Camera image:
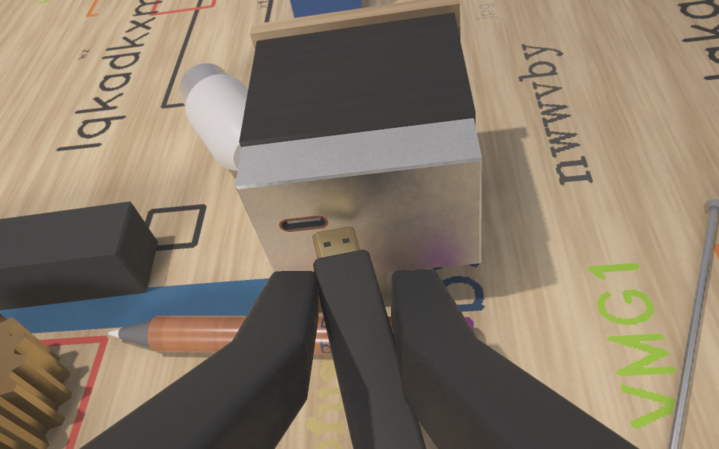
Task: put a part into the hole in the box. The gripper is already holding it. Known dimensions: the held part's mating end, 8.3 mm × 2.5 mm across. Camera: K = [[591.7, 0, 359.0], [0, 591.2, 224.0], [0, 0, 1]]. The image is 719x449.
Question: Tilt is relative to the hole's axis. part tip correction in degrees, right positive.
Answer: 13
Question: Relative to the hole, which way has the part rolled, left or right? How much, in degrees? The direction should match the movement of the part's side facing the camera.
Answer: Right, 9°
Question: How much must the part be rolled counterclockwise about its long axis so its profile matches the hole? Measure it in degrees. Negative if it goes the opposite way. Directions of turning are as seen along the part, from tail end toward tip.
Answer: 9
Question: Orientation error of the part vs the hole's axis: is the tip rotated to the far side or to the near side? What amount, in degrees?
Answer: Near side, 4°
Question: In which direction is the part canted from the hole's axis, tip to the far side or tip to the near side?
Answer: Near side
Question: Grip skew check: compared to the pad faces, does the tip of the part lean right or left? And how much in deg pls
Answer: Left, 13°
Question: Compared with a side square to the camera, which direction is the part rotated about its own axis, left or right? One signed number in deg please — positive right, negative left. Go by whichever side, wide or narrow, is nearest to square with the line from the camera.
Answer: 7
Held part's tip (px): (333, 232)
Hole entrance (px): (303, 223)
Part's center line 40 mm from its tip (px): (386, 438)
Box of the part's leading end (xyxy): [312, 225, 353, 238]
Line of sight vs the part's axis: 57°
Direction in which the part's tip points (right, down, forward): [-0.23, -0.80, 0.55]
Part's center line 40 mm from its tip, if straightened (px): (328, 438)
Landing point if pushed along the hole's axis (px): (333, 223)
